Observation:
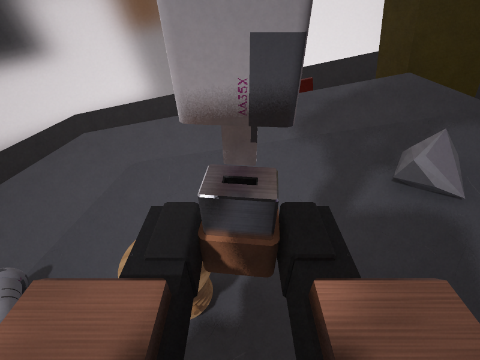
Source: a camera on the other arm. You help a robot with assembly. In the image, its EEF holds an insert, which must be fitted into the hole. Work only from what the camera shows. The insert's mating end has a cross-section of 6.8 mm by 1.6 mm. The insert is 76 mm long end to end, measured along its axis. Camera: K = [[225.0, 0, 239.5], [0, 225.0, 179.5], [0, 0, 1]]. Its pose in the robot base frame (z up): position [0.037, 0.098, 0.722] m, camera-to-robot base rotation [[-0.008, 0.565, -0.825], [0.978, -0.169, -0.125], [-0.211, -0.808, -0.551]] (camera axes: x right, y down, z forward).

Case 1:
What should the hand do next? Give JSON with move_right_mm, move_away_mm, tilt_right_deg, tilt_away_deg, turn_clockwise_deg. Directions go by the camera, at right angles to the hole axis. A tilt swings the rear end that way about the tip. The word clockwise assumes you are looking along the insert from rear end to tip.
{"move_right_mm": 0.0, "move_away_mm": -0.1, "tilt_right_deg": 0, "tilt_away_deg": 0, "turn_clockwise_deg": 0}
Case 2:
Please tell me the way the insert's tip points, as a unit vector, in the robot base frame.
[-0.08, -0.20, -0.98]
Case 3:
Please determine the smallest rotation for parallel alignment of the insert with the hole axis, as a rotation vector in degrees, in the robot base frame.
[0, 0, 0]
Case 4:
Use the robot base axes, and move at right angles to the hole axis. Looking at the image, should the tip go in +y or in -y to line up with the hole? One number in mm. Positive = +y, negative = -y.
0.0
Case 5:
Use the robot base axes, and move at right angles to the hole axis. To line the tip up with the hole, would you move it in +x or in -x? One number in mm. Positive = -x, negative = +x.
-0.1
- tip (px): [240, 162]
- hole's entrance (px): [240, 180]
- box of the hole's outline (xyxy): [223, 176, 256, 184]
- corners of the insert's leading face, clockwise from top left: [224, 159], [256, 161], [256, 165], [223, 164]
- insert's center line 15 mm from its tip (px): [239, 89]
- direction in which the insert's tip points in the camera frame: [0.01, 0.78, 0.63]
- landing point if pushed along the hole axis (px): [240, 179]
